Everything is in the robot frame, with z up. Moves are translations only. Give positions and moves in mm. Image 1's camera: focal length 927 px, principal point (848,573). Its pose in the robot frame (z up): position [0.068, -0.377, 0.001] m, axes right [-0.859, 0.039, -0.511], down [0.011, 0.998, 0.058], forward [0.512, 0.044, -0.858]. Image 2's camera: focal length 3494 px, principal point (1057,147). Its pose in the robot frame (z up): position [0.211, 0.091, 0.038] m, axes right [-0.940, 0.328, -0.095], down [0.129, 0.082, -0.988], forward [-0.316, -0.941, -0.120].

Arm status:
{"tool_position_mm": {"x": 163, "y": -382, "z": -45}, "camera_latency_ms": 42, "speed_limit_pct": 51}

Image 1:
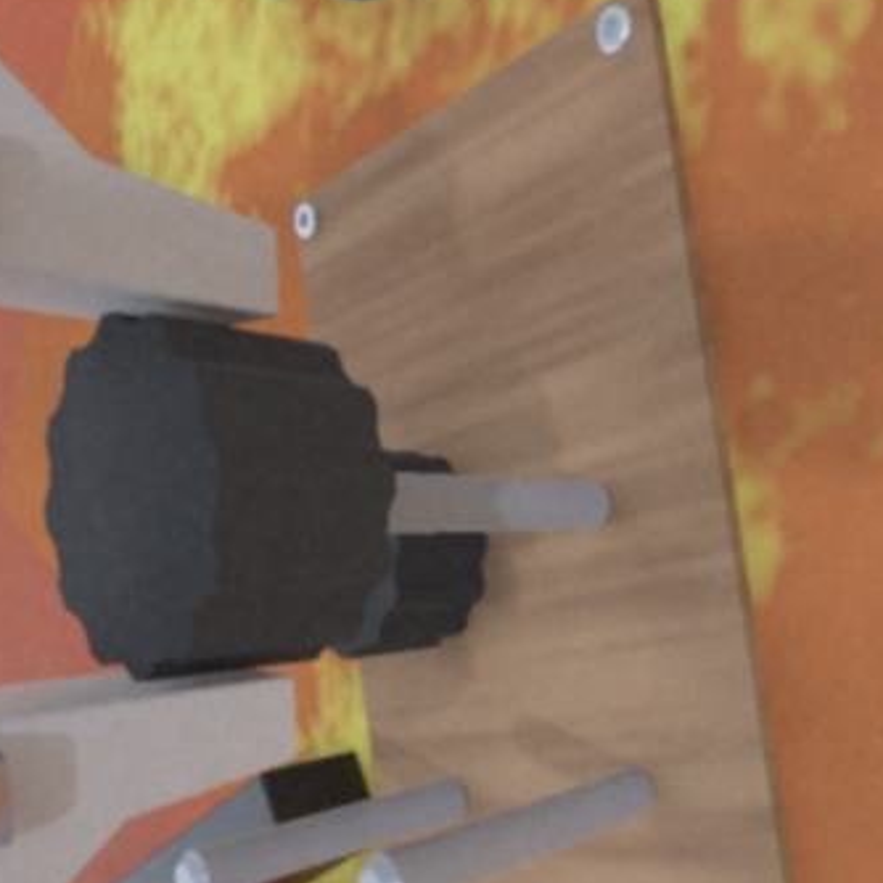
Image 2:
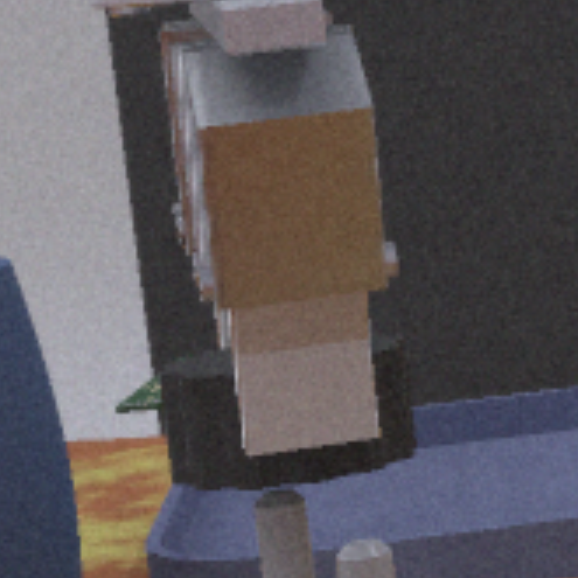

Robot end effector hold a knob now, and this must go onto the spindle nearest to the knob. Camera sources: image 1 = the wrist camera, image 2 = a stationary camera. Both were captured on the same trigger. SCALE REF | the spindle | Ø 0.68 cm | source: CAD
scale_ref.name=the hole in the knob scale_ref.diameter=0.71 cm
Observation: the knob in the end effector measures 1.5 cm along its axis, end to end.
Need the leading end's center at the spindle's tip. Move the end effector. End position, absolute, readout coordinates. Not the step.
{"x": 166, "y": -382, "z": -48}
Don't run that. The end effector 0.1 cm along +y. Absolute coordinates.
{"x": 163, "y": -381, "z": -45}
